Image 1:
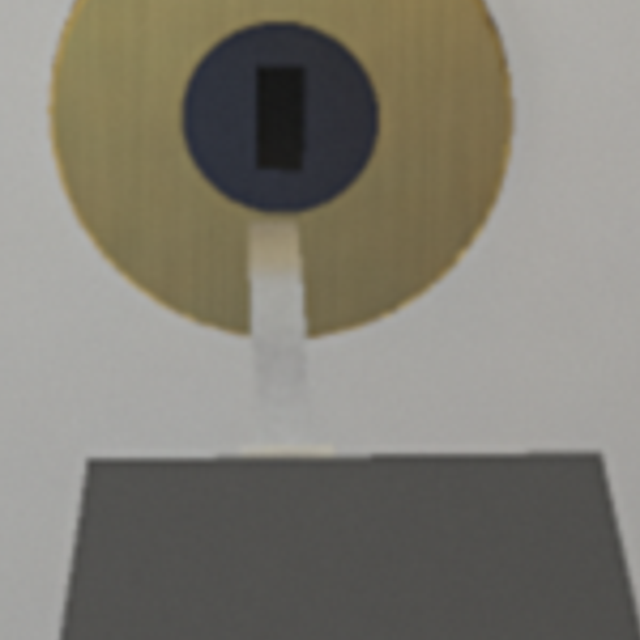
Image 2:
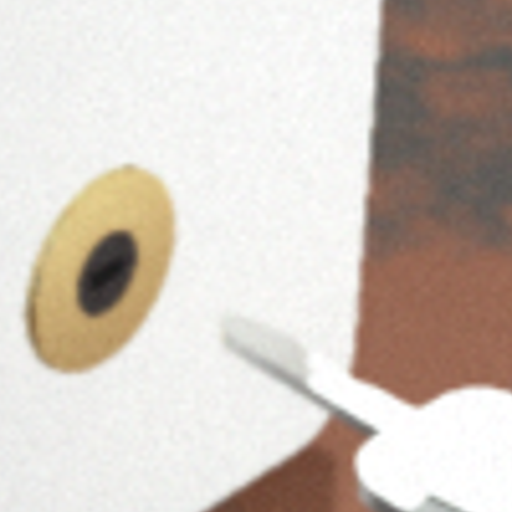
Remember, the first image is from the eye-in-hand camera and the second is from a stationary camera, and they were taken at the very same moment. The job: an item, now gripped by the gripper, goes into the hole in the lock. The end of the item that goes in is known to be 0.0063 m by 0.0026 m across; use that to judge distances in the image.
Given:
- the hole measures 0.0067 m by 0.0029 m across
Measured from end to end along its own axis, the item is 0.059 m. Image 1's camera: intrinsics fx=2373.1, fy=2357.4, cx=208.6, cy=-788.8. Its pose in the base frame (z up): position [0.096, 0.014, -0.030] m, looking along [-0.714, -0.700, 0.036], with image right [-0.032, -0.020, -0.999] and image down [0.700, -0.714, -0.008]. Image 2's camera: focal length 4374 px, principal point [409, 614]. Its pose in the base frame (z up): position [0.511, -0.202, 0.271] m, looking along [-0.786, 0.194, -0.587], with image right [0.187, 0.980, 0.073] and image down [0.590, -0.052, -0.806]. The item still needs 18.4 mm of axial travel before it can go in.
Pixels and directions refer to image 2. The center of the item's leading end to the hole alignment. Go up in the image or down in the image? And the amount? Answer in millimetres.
Down, 1.1 mm
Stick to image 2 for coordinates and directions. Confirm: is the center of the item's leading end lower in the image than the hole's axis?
No
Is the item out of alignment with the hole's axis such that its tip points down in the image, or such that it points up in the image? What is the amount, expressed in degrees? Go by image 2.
Up, 4°
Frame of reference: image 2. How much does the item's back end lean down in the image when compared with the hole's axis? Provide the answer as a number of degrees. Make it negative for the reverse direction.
4
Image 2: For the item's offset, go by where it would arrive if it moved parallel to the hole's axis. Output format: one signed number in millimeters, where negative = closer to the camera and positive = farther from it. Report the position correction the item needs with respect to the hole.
-1.0
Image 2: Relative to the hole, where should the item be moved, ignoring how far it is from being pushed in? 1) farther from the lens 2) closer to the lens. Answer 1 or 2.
2
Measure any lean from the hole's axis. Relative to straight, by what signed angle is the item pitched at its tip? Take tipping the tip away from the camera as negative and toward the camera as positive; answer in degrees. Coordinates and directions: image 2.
-2°
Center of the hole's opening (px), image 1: [280, 117]
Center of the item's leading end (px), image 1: [273, 238]
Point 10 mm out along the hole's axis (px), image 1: [279, 192]
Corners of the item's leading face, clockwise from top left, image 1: [249, 223], [296, 221], [297, 254], [250, 255]
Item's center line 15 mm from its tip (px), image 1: [282, 413]
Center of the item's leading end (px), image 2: [223, 320]
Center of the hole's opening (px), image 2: [107, 273]
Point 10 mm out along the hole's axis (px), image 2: [166, 302]
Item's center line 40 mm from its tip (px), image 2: [456, 461]
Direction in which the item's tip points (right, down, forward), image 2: [-0.74, -0.47, 0.49]
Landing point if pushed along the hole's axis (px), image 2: [114, 267]
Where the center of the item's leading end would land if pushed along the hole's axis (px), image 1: [276, 94]
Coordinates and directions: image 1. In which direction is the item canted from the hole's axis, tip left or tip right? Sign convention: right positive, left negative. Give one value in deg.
-2
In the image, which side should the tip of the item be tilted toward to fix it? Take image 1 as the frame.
Right
